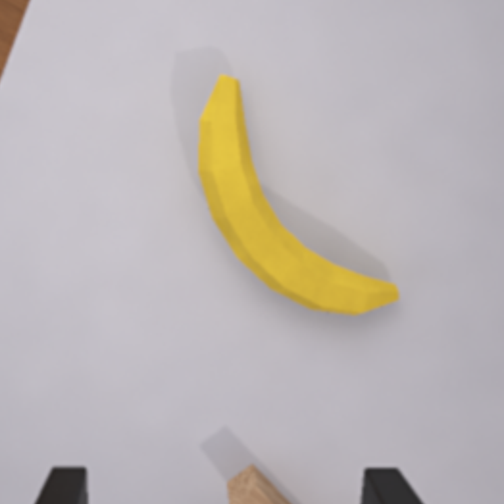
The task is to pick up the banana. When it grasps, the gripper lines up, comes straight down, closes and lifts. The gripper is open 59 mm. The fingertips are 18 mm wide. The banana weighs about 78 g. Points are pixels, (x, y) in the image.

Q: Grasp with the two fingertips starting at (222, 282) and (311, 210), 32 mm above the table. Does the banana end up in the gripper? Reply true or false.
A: false
